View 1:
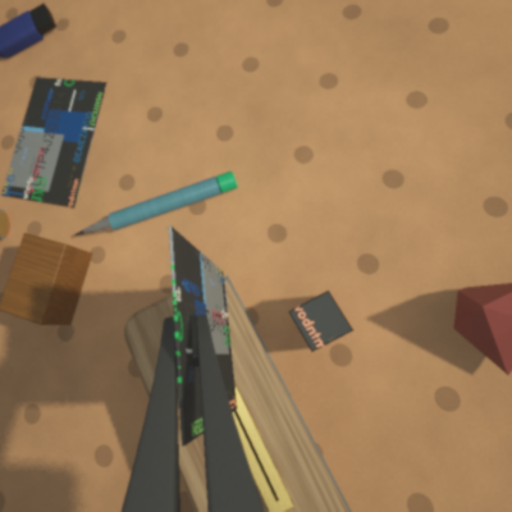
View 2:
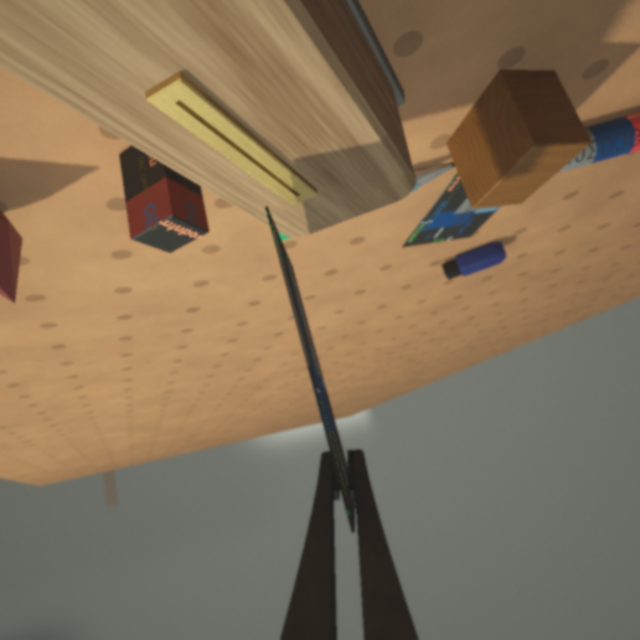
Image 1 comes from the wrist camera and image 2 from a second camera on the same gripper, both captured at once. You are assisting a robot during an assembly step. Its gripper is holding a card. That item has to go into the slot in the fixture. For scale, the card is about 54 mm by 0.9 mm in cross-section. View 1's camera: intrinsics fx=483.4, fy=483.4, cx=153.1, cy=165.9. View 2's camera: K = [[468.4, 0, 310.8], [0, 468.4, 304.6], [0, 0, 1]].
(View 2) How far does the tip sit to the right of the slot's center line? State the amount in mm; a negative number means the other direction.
5.5

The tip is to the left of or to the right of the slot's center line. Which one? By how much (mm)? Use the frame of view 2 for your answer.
5.5 mm right

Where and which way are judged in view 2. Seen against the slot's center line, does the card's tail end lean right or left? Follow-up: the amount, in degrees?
6° right

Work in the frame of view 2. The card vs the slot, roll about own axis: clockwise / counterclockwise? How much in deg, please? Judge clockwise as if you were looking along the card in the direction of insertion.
22° clockwise

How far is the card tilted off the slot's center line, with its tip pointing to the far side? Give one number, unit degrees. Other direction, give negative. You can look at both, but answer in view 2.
0

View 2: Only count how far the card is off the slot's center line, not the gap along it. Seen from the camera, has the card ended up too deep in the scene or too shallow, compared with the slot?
Too deep
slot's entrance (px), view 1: (243, 428)
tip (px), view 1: (229, 337)
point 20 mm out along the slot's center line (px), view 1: (241, 436)
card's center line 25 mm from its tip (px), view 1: (218, 335)
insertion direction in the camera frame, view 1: [0.20, 0.34, 0.92]
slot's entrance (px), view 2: (249, 157)
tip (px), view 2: (281, 241)
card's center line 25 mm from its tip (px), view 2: (300, 312)
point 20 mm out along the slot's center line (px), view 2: (259, 225)
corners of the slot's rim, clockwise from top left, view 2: (177, 105), (182, 102), (299, 194), (295, 195)
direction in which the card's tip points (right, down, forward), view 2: [-0.26, -0.93, 0.26]
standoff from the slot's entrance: 10.0 mm
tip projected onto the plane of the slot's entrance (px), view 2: (277, 215)
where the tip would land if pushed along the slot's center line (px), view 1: (230, 337)

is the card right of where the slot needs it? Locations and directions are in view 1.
no

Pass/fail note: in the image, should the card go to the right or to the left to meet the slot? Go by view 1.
To the right
